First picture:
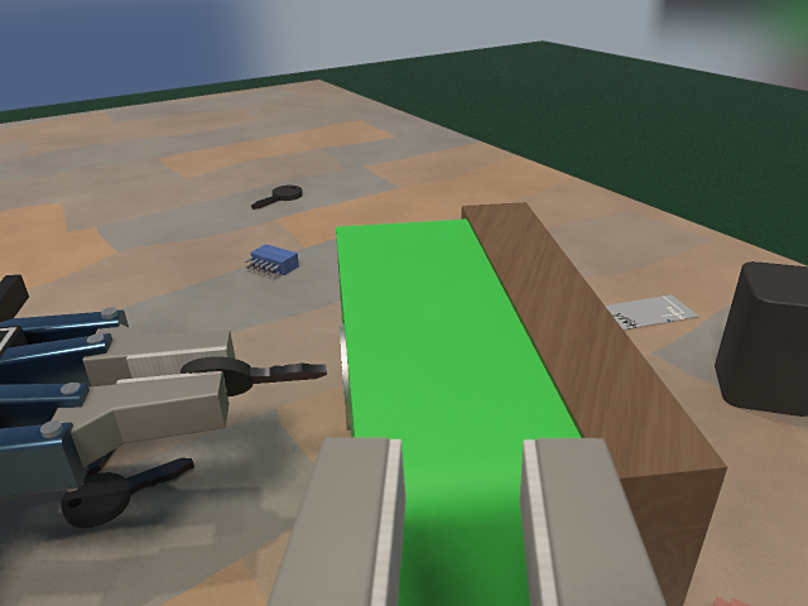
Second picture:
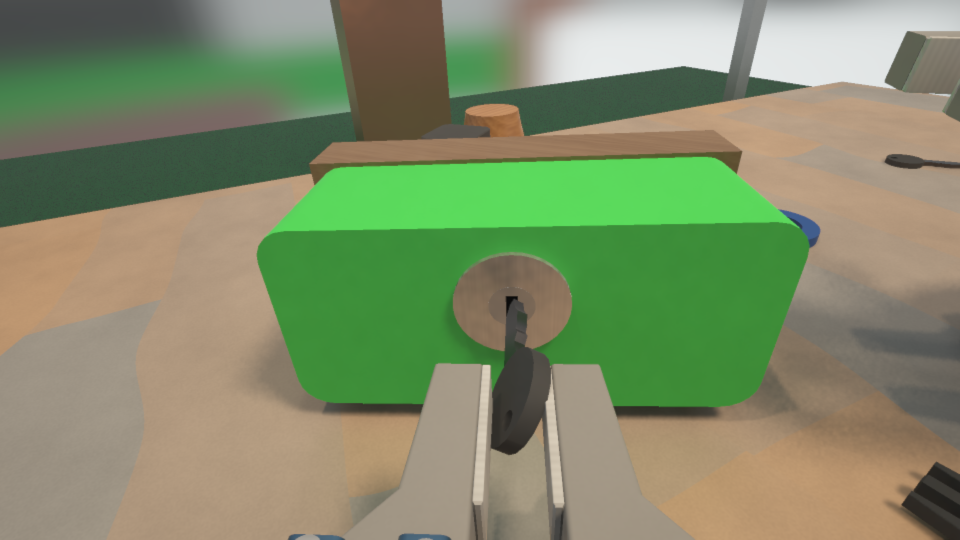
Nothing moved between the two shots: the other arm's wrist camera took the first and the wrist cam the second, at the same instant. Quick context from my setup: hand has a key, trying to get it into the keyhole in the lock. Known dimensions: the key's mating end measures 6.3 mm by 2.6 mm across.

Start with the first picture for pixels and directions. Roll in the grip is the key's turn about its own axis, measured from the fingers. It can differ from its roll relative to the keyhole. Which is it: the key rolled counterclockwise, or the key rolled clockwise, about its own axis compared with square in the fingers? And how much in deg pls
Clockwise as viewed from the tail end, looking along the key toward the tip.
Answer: 29 degrees clockwise
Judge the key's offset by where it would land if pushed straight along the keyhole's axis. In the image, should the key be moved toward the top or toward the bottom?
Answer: Bottom
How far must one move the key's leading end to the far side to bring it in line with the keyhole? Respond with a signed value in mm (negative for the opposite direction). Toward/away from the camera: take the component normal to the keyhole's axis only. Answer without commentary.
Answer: 3.4
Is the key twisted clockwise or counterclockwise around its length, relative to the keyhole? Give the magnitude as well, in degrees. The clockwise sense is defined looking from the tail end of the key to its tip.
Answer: 29 degrees clockwise
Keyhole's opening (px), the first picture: (342, 376)
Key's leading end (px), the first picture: (326, 369)
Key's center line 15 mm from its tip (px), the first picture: (273, 373)
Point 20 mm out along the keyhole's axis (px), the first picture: (272, 382)
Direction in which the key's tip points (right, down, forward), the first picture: [0.99, -0.07, 0.09]
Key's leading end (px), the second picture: (516, 303)
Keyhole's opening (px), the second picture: (511, 306)
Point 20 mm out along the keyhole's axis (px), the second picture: (511, 359)
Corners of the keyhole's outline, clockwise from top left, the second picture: (505, 295), (517, 295), (517, 316), (506, 317)
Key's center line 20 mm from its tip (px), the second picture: (516, 360)
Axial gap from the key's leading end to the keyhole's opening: 4.4 mm
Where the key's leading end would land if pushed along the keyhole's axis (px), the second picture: (516, 293)
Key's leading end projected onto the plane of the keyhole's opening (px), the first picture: (342, 368)
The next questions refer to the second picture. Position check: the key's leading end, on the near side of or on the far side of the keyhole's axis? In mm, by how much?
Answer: 4.1 mm to the near side
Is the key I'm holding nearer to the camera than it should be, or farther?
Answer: It's nearer than it should be.
